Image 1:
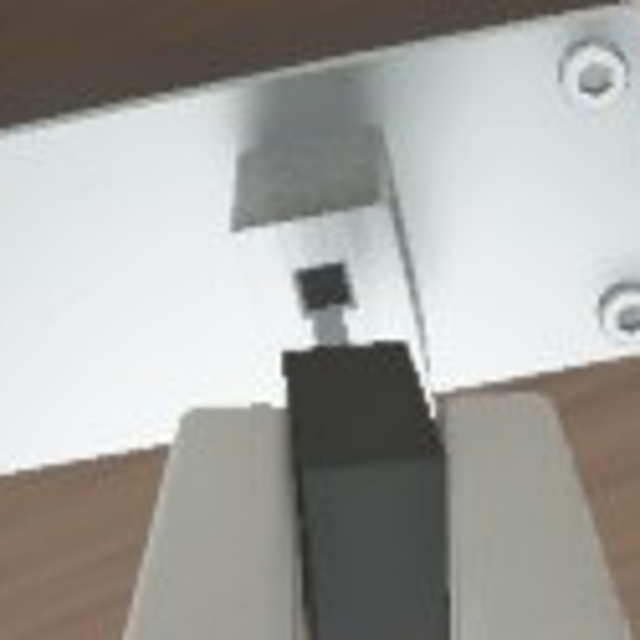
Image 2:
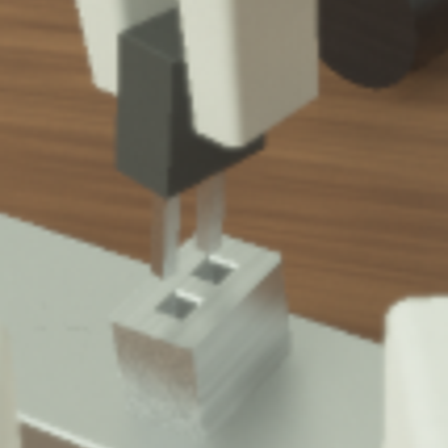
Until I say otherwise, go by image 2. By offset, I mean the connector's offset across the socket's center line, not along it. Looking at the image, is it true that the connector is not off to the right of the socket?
Yes

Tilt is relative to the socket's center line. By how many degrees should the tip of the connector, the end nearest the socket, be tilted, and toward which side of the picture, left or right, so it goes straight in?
9° to the right

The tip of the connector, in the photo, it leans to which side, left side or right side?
left

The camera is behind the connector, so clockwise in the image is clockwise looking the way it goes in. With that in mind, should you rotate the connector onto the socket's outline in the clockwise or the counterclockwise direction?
Rotate it in the counterclockwise direction.

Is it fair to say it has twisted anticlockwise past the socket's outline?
No
